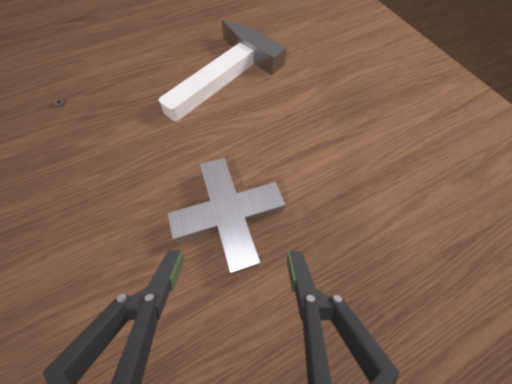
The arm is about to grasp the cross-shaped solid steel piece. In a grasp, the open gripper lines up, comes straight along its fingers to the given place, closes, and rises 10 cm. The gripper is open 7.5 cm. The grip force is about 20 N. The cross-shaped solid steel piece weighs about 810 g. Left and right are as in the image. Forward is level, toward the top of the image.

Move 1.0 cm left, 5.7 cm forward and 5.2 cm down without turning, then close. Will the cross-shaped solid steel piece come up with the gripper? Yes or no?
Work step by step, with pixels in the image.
Open fingertips: (191, 210) and (266, 211)
Their height above the table: 1.6 cm
Way in: a finger hits the cross-shaped solid steel piece at (179, 219).
Answer: No

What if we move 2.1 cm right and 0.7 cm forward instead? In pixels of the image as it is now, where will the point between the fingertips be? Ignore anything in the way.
(264, 247)
